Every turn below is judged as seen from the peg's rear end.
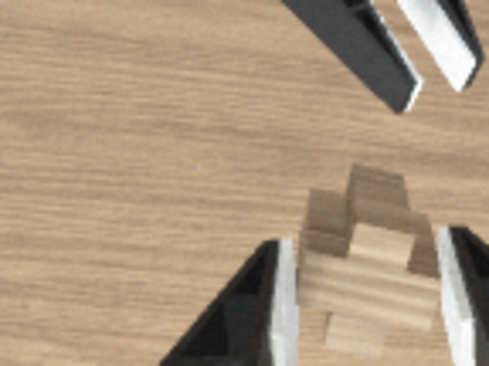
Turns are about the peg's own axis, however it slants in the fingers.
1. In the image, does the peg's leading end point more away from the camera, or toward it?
away

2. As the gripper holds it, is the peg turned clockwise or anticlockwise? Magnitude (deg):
clockwise, 18°

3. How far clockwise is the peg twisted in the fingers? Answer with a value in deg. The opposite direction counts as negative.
18
